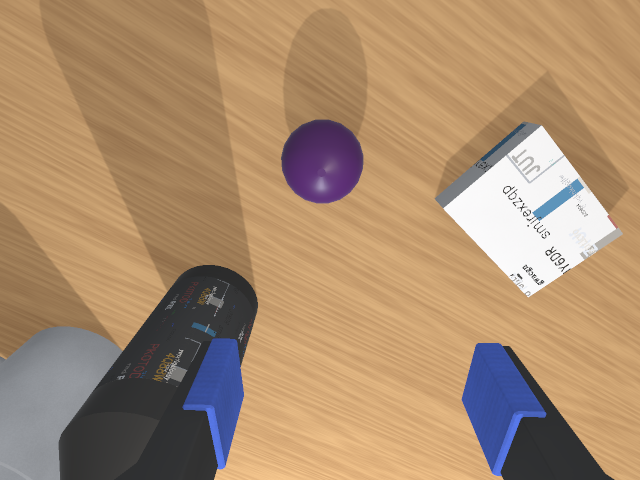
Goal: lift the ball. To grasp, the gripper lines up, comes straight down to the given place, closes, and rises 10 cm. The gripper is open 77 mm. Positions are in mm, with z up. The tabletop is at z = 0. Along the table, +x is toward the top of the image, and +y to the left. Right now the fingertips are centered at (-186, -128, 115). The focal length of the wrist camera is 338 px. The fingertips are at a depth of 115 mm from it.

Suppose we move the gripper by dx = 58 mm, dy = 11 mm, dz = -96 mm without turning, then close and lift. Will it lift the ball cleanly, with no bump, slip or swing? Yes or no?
Yes

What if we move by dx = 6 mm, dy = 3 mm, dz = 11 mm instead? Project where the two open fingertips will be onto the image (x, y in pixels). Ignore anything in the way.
(220, 381) and (472, 386)

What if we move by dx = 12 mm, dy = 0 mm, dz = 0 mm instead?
(237, 341) and (474, 345)

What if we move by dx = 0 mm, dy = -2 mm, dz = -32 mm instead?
(262, 310) and (444, 313)

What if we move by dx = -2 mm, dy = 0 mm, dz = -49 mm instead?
(265, 291) and (428, 294)

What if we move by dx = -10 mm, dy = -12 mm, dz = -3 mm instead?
(279, 383) and (494, 387)

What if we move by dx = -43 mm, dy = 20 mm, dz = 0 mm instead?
(202, 447) and (396, 452)

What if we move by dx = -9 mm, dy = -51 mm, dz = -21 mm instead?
(379, 347) and (570, 350)
